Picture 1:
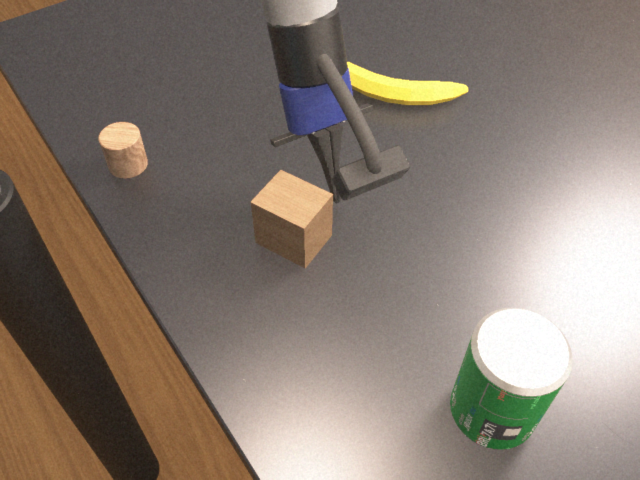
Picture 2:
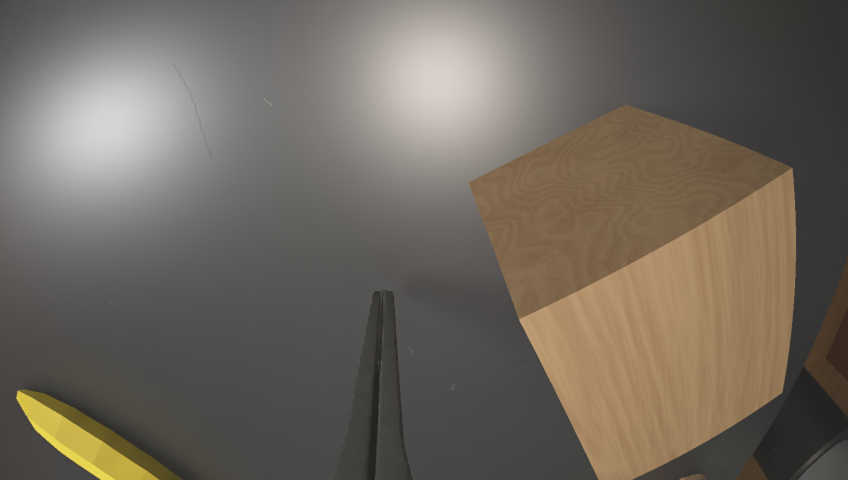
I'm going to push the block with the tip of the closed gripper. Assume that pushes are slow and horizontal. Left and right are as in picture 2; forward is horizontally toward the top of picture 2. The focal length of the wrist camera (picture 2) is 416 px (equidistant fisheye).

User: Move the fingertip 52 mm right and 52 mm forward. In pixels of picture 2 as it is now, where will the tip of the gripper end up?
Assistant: [578, 122]

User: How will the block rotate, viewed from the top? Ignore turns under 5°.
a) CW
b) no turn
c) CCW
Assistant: a
